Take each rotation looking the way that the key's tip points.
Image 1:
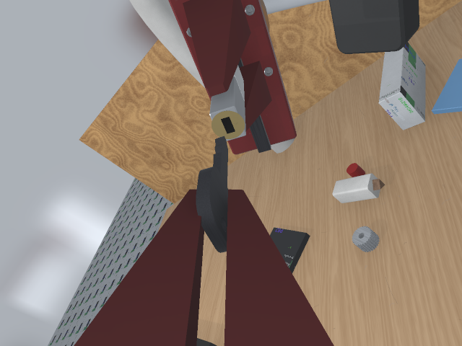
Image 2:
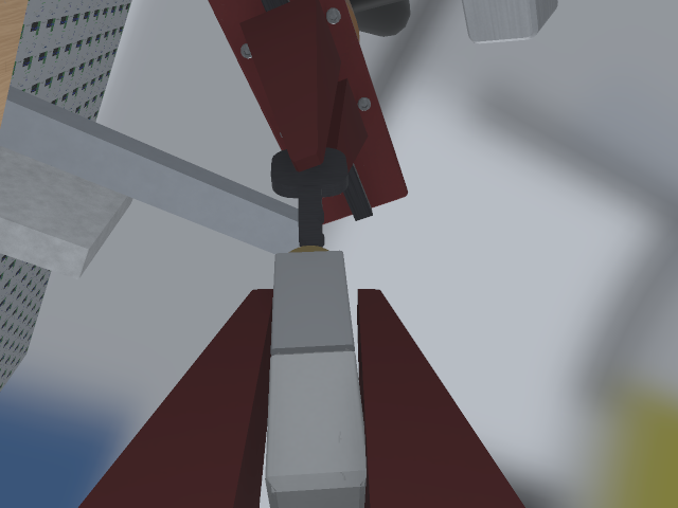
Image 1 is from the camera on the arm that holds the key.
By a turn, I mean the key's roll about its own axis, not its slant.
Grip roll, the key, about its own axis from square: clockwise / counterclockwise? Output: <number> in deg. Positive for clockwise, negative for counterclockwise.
-20
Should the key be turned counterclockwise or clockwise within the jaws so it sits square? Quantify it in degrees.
clockwise, 20°
